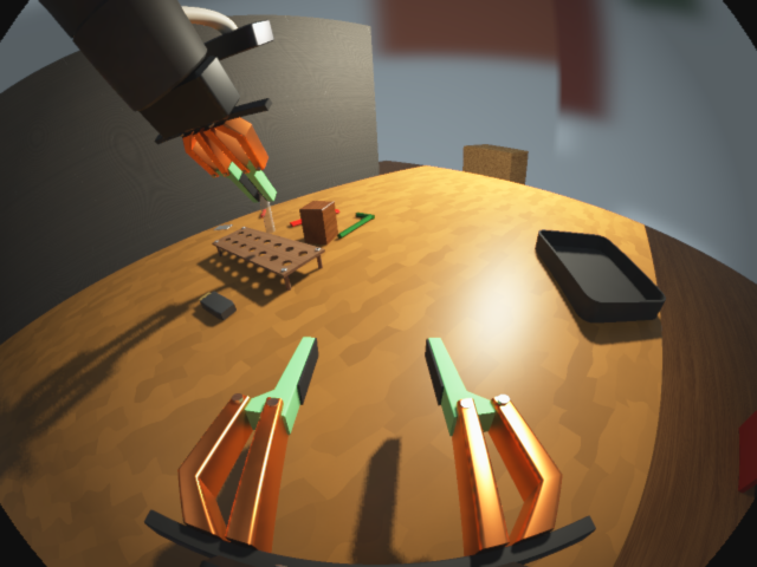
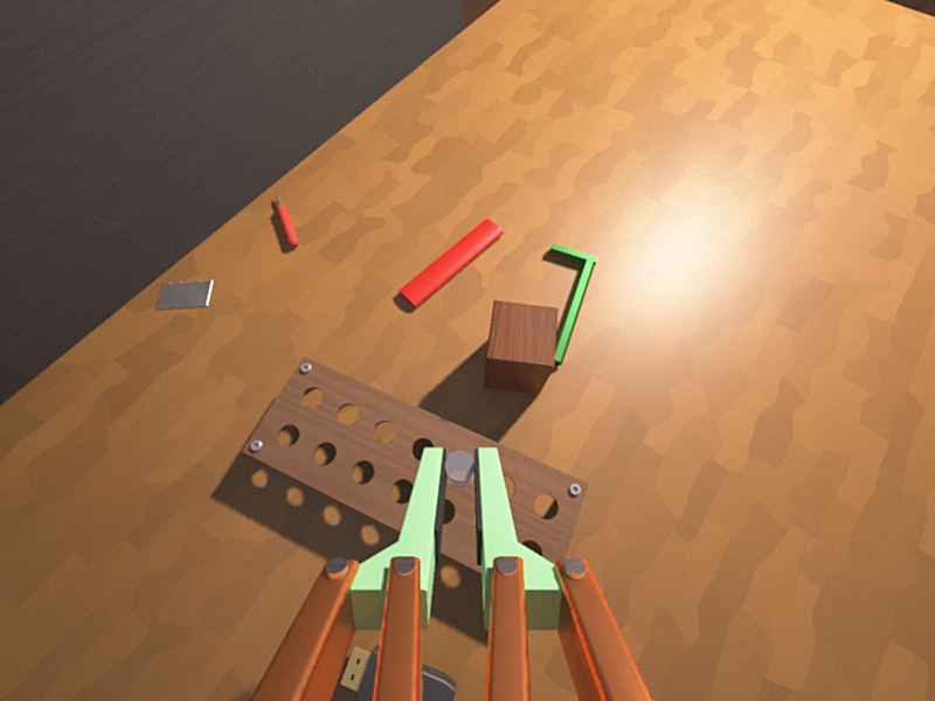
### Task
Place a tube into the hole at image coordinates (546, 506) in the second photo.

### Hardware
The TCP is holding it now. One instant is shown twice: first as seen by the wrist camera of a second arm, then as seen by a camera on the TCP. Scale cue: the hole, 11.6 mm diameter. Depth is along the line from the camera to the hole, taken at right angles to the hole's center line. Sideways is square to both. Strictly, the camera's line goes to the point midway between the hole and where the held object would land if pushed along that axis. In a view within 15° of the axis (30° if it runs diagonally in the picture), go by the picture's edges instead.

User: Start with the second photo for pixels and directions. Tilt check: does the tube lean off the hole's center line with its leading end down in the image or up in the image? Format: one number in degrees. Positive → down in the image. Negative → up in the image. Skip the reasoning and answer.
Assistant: -0.2

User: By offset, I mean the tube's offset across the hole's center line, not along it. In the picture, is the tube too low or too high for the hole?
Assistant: It's too high in the picture.

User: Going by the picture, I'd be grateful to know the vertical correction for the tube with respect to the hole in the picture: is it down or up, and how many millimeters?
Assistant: Down, 12 mm

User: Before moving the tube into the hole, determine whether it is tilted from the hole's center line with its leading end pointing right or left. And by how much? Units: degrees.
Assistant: Left, 0.7°

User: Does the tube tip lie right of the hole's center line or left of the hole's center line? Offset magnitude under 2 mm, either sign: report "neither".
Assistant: Left

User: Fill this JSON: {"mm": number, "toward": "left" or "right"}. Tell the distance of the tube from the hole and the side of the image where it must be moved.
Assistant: {"mm": 40, "toward": "right"}
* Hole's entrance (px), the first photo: [302, 253]
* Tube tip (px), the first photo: [270, 231]
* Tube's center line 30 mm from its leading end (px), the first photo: [265, 205]
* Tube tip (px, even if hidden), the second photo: [461, 477]
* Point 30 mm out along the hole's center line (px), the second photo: [558, 505]
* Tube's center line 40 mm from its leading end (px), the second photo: [460, 467]
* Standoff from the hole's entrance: 20 mm
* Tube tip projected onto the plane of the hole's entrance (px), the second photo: [462, 481]
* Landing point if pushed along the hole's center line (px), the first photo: [274, 247]

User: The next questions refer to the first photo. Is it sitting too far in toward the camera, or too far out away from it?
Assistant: Too far out away from it

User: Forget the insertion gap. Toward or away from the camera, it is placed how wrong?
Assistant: Too far away from the camera
